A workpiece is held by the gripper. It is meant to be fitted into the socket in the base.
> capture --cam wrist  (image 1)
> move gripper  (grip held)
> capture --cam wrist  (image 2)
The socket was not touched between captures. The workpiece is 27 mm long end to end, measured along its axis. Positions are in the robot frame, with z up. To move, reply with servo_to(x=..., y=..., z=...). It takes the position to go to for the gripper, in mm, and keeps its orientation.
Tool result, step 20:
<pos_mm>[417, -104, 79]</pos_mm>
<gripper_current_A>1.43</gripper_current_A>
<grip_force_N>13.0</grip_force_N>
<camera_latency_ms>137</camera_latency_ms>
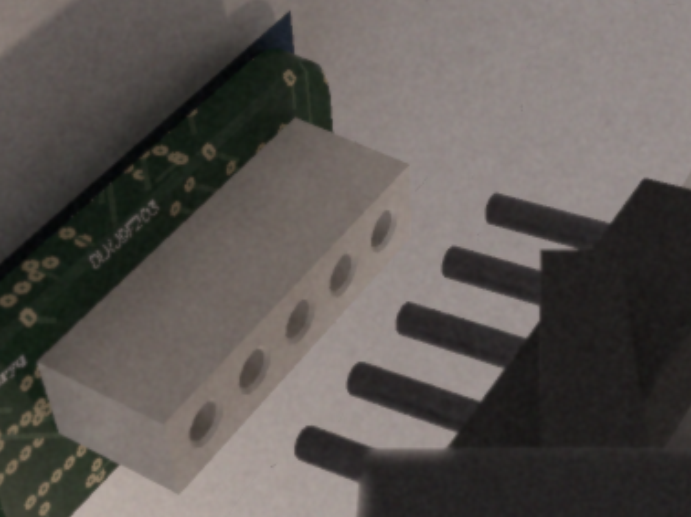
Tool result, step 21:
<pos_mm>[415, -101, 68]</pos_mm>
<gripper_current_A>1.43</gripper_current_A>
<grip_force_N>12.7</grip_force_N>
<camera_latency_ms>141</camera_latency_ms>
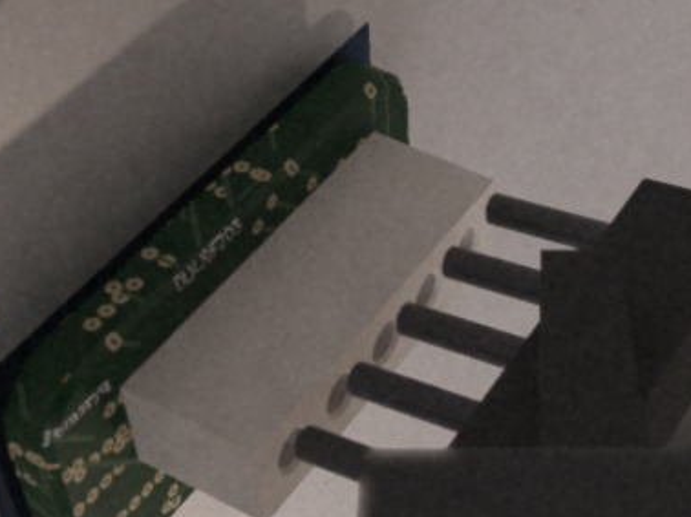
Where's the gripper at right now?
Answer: [415, -101, 68]

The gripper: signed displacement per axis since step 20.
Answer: [-2, 3, -11]

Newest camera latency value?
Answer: 141 ms

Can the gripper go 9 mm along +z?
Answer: servo_to(x=415, y=-101, z=77)
